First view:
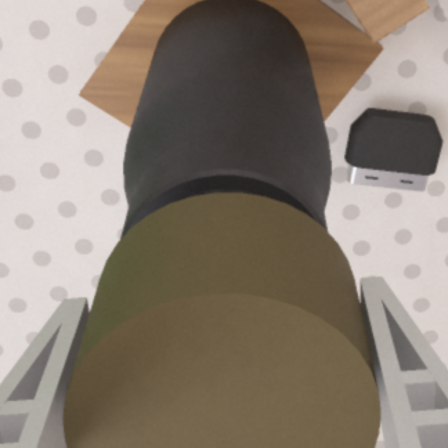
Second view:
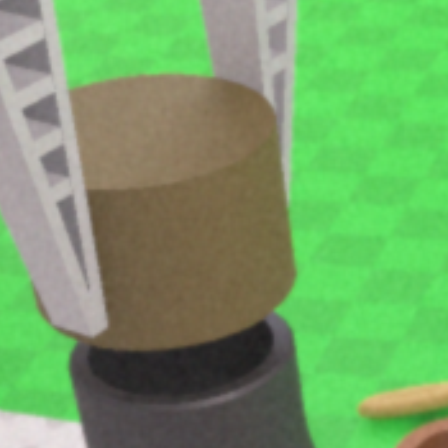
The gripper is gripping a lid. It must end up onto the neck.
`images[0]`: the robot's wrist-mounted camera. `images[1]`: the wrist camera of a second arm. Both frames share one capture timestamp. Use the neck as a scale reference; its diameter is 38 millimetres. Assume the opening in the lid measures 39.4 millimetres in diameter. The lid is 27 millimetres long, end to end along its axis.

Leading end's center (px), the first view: (228, 306)
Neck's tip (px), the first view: (225, 267)
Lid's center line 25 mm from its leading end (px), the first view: (224, 416)
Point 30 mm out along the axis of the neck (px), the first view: (222, 382)
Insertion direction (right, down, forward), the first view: [-0.08, -0.38, 0.92]
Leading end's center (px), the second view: (167, 285)
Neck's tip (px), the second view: (181, 346)
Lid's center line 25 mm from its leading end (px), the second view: (140, 139)
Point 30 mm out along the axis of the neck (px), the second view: (150, 179)
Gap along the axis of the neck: 12 mm
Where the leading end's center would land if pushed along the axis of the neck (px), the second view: (179, 348)
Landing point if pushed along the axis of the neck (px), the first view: (229, 266)

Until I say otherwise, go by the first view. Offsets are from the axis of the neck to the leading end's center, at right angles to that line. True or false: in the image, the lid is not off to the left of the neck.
True

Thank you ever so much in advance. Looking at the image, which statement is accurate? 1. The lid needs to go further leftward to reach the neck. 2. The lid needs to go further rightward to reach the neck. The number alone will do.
1

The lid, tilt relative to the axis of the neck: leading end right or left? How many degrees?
0 degrees

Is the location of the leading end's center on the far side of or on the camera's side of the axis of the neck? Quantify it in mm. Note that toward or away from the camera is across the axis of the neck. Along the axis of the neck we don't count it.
0 mm

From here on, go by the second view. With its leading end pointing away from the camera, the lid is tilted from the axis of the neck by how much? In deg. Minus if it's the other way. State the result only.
0

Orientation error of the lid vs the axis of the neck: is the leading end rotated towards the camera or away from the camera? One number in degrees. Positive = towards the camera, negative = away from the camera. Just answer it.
0
